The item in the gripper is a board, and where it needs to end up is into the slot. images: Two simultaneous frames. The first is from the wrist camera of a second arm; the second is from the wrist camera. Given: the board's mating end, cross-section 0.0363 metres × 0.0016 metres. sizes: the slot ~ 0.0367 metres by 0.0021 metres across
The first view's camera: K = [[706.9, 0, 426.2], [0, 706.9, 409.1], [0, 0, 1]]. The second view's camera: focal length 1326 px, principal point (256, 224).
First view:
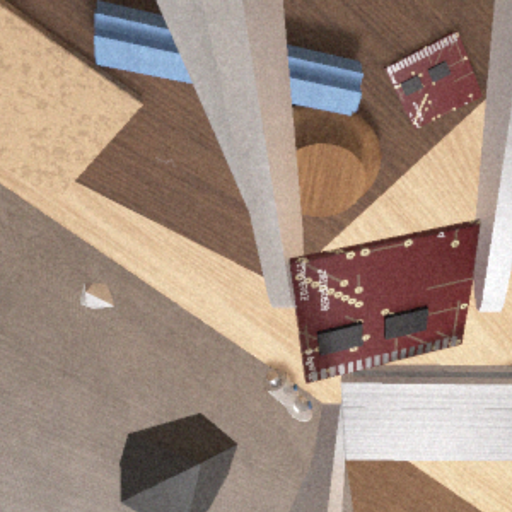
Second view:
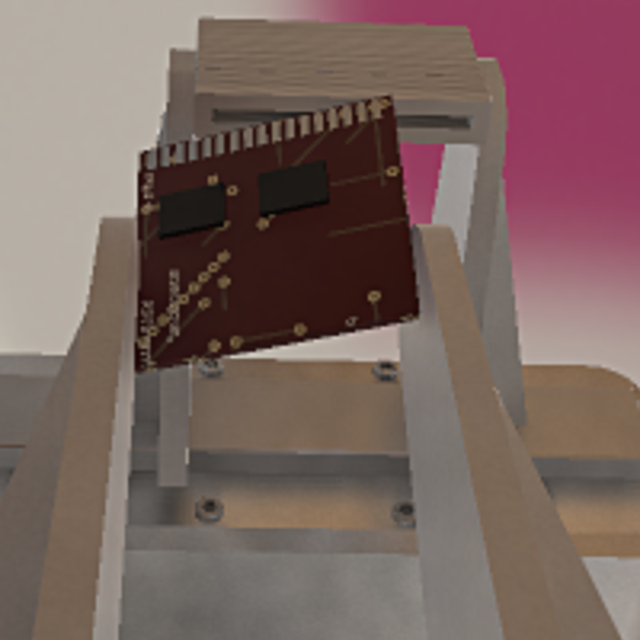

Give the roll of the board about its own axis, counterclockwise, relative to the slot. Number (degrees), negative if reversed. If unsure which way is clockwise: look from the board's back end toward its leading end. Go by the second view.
20
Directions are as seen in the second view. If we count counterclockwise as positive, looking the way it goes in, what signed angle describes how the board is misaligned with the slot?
20°
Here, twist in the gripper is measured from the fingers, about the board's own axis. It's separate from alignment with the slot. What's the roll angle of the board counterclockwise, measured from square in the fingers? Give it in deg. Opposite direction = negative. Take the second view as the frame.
19
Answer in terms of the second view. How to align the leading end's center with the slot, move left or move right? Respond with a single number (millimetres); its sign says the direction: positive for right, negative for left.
11
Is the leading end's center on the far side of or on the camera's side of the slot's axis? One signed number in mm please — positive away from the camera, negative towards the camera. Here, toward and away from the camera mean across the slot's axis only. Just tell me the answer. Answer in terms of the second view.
-2
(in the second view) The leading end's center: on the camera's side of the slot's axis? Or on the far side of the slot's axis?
Camera's side
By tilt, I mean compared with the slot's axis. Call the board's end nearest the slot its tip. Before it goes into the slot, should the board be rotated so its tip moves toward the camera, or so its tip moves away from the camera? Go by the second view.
It should be rotated so its tip moves away from the camera.
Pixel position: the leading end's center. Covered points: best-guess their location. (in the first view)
(385, 361)
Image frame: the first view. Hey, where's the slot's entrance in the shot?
(434, 374)
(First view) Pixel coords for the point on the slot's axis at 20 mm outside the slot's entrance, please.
(438, 297)
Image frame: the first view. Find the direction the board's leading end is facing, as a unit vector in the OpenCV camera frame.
[-0.07, 0.54, 0.84]
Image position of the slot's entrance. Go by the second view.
(342, 119)
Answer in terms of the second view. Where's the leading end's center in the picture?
(264, 126)
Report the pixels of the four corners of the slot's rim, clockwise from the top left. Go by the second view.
(212, 109), (472, 116), (471, 129), (211, 122)
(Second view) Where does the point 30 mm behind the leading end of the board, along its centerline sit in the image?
(272, 302)
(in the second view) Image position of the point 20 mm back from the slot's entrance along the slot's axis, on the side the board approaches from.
(353, 197)
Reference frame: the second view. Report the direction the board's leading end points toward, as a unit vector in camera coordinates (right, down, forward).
[-0.03, -0.77, 0.63]
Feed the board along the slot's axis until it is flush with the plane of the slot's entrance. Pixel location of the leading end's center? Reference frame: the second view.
(263, 115)
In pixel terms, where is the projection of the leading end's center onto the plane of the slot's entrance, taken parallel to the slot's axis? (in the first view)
(385, 372)
